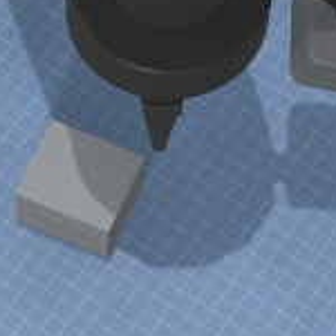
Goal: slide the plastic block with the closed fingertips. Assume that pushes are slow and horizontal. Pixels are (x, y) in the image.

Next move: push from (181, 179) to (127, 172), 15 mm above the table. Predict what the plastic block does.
It slides, and turns counterclockwise by about 10° (seen from above).
